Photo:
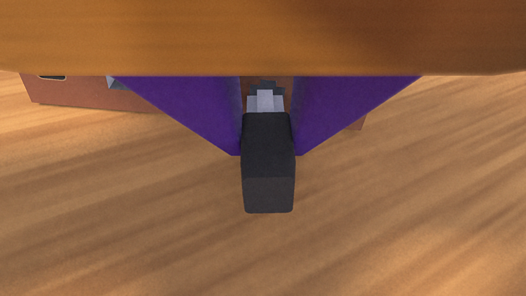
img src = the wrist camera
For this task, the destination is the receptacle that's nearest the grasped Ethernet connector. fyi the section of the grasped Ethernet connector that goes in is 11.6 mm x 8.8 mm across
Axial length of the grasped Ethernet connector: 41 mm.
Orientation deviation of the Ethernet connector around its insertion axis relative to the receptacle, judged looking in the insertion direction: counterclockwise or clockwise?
counterclockwise
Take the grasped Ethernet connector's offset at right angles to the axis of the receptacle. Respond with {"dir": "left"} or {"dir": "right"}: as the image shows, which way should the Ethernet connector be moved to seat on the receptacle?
{"dir": "right"}
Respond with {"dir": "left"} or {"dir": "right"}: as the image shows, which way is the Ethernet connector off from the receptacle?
{"dir": "left"}
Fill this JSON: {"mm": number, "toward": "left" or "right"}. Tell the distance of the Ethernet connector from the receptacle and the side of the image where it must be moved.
{"mm": 0.7, "toward": "right"}
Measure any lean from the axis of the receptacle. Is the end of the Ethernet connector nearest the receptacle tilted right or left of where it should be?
left
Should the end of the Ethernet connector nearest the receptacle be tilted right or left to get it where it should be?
right
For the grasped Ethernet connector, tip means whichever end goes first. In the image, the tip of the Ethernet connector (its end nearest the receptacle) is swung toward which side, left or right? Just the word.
left
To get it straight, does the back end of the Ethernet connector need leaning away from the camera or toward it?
Away from the camera
